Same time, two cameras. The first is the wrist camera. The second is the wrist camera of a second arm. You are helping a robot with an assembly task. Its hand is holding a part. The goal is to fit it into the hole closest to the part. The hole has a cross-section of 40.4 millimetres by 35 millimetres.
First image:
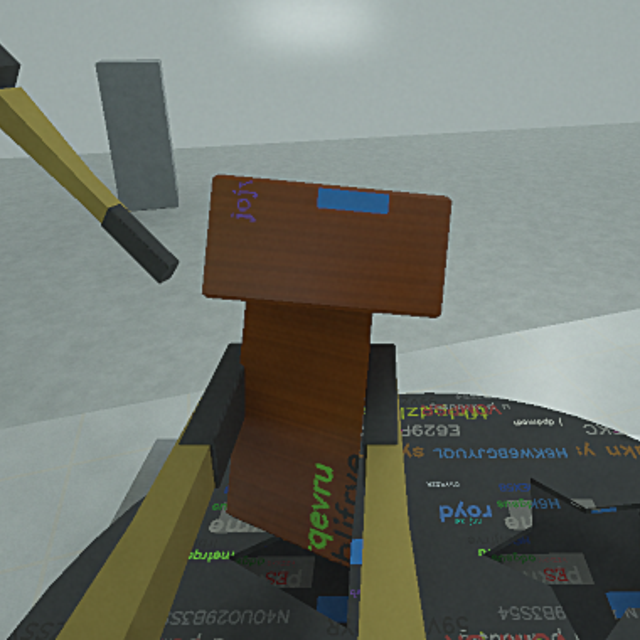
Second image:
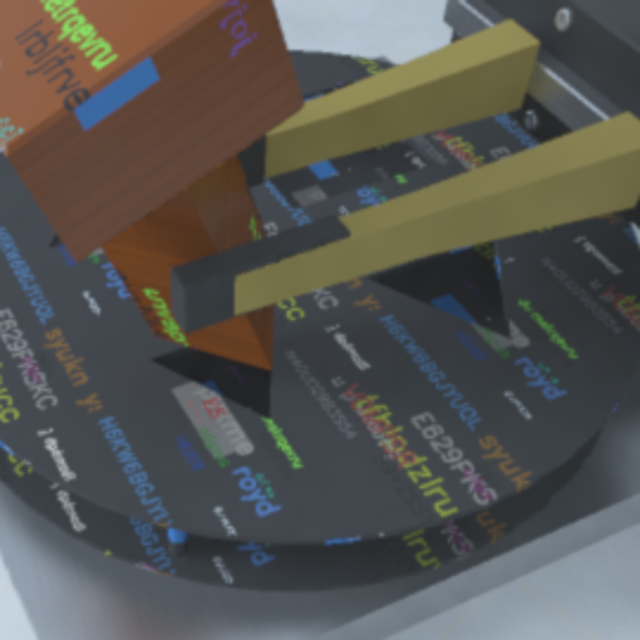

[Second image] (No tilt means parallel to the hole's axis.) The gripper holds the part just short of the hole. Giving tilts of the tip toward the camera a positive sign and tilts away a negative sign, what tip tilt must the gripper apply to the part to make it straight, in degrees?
+5°

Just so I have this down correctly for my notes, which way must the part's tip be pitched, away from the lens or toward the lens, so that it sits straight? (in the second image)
Toward

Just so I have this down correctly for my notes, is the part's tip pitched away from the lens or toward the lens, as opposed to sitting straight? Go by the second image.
Away

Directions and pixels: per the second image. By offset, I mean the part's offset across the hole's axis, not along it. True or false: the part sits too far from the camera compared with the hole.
True

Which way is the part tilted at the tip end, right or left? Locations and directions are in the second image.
Right

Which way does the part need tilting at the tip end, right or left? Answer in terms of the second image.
Left

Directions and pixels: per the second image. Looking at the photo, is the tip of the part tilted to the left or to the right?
To the right.
